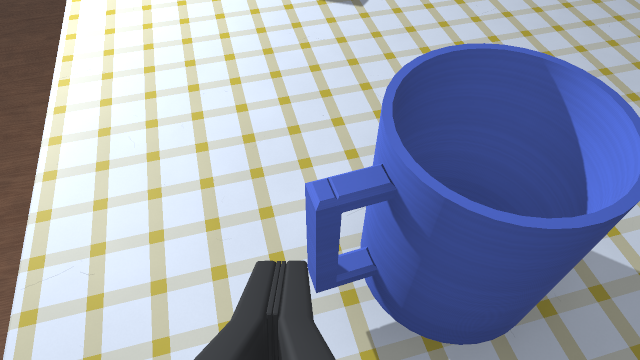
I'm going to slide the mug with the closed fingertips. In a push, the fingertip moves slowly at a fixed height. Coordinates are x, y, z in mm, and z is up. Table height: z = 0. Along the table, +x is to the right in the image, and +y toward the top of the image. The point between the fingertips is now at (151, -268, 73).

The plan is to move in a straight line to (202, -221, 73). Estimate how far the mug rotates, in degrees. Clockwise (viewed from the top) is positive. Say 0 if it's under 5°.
16
